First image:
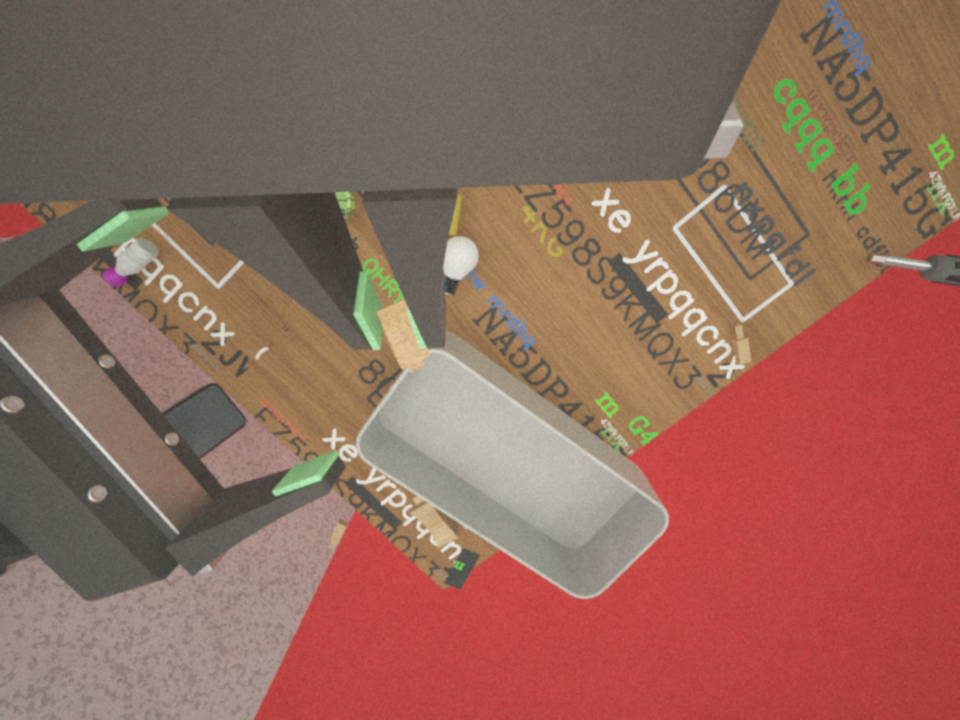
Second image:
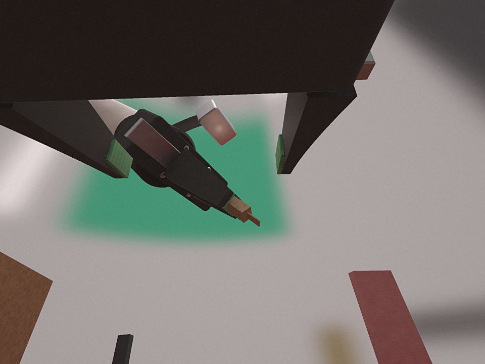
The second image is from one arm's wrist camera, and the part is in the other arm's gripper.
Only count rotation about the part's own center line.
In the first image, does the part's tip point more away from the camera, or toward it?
Away
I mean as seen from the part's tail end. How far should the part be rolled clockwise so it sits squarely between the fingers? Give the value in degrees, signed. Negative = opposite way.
28.4
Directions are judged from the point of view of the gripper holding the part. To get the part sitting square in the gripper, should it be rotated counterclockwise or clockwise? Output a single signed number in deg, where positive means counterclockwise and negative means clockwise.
-28.4
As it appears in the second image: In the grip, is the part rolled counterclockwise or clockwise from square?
Clockwise
